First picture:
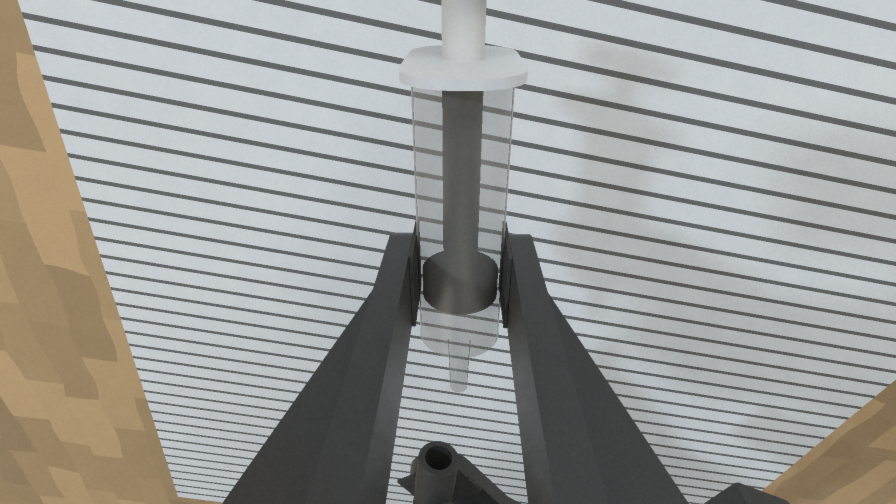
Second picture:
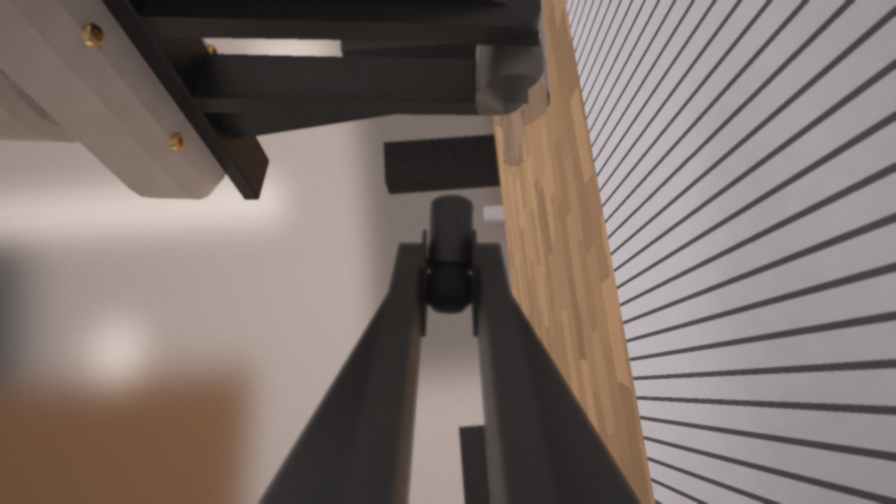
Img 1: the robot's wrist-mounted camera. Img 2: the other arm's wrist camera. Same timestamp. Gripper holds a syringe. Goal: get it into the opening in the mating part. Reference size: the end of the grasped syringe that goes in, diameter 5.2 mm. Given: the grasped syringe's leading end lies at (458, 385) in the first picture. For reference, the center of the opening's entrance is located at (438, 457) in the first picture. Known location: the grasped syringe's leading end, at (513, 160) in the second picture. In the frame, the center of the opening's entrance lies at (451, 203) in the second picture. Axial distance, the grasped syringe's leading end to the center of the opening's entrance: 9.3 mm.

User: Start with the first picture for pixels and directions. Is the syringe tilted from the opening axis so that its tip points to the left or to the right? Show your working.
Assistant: Tip at (458, 385)
50 mm back along its center line: (461, 197)
If it were straight, that would be at (488, 200)
The difference has a component of 27.2 px to the left
At about 5.24 px/mm, that's 27.2 / 5.24 = 5.2 mm
Its rear end leans asin(5.2 / 50) = 6° that way, so its tip points to the right
Answer: Right
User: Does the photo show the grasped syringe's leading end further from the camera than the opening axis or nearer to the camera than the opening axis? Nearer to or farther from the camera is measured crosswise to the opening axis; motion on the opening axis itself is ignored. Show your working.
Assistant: The first picture: tip at (458, 385), opening at (438, 457)
The second picture: tip at (513, 160), opening at (451, 203)
Let g be the gap along the axis, d the offset away from the first picture's camera, and s the offset to the right in the first picture
s ≈ 2.1 mm
In the first picture it looks 16.5 mm out along the axis: 0.58 g + 0.81 d - 0.01 s = 16.5
In the second picture it looks 10.0 mm out along the axis: 0.89 g + 0.06 d + 0.45 s = 10.0
Solving: g = 9.2 mm, d = 13.8 mm
Answer: Further
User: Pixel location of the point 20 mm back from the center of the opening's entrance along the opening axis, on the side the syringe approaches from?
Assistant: (447, 396)
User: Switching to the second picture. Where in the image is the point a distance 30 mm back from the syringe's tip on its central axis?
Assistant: (511, 64)
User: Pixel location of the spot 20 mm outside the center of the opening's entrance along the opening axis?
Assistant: (454, 128)
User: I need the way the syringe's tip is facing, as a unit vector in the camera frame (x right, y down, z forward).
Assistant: [-0.04, 0.89, -0.46]
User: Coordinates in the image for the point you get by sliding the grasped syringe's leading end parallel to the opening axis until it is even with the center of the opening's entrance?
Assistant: (514, 198)
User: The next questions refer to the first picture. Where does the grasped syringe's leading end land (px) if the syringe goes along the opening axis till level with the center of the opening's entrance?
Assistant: (454, 411)
